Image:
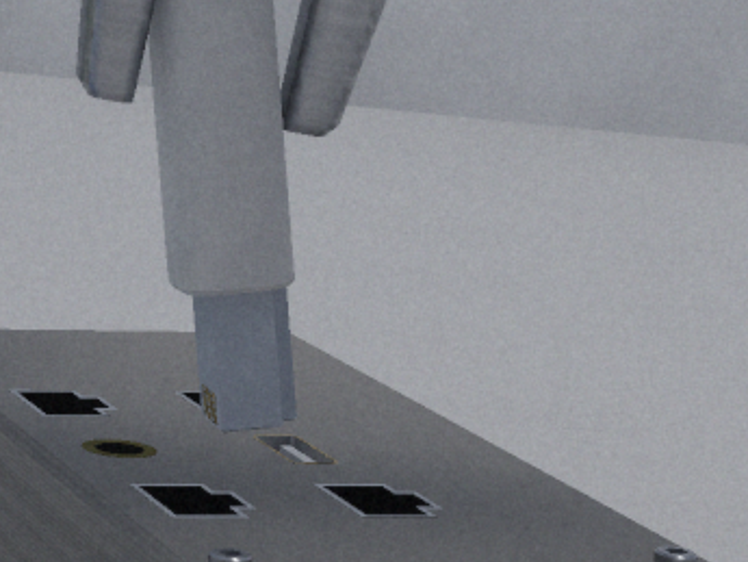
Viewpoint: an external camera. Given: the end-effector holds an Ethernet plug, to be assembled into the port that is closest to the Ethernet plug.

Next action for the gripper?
Swing the Ethernet plug's tail end 10° right and 3° closer to the camera, pivoting on its leading end. Roll it 10° counterclockwise, as seen from its tail end. Shift the Ethernet plug 5 mm left and 2 mm closer to the camera. Then slide it straight in.
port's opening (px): (188, 500)
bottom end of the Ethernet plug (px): (241, 421)
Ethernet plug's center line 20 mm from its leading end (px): (227, 239)
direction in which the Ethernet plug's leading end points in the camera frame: [0.10, 0.99, 0.12]
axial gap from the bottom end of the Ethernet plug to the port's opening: 9 mm
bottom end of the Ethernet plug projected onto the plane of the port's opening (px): (234, 499)
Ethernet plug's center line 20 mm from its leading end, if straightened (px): (258, 240)
